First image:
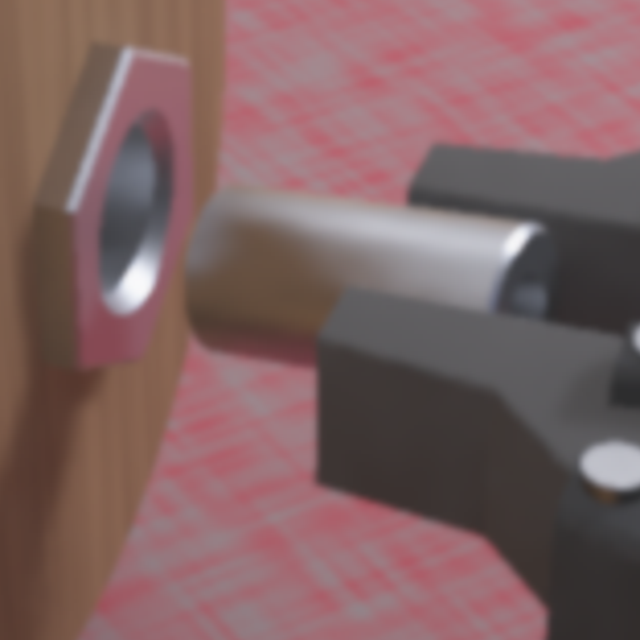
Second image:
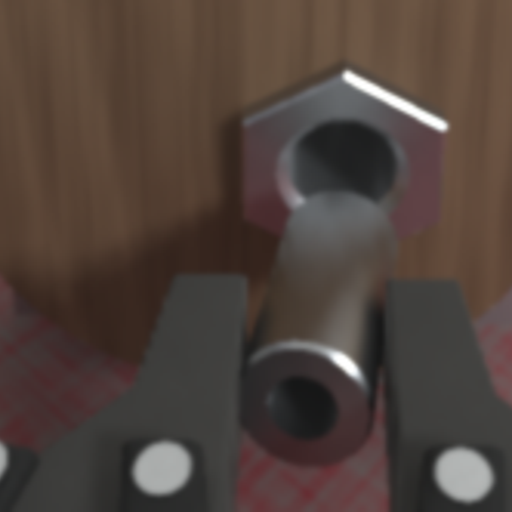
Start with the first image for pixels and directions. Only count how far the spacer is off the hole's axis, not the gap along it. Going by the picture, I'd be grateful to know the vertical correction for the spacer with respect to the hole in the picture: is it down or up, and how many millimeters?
Up, 3 mm

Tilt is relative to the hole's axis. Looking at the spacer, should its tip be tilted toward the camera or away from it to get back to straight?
toward

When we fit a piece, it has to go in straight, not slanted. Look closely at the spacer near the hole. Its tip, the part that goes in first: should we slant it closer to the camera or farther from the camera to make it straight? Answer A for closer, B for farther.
A

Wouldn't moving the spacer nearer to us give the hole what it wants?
Yes

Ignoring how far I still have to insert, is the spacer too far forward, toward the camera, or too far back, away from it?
It's too far back.

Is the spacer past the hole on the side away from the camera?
Yes

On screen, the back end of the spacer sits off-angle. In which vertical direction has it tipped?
Up
